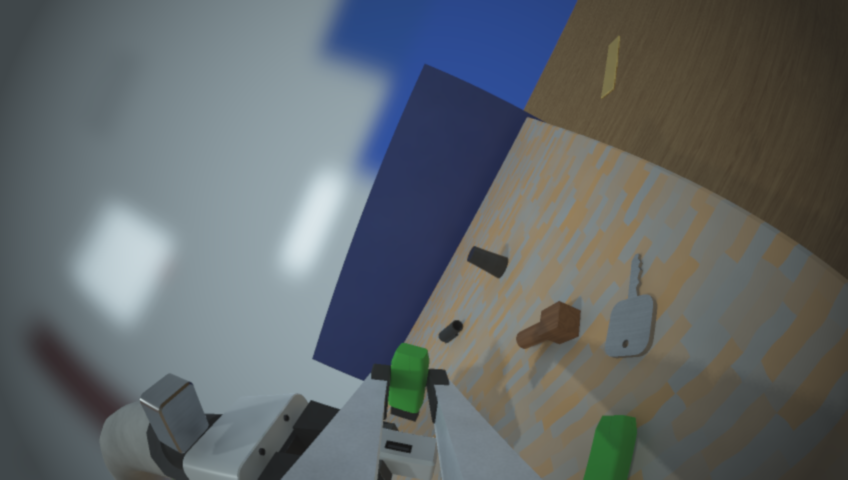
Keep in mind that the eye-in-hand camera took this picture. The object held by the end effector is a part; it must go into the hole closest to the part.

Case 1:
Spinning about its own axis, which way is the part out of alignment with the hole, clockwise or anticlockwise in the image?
It's out clockwise.
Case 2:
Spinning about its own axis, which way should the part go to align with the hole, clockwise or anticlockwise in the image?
It should go anticlockwise.
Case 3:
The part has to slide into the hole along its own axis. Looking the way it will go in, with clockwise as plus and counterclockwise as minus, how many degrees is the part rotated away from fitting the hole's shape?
+9°
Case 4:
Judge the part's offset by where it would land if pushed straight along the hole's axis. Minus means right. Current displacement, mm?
-1 mm
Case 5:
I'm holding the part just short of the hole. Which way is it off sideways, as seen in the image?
Right.
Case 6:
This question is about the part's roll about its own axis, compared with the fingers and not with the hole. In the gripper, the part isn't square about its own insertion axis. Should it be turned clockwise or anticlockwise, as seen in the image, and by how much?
anticlockwise, 19°
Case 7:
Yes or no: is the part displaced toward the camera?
No
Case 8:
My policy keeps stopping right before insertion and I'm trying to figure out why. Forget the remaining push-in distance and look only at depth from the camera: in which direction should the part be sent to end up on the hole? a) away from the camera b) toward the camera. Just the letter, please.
b
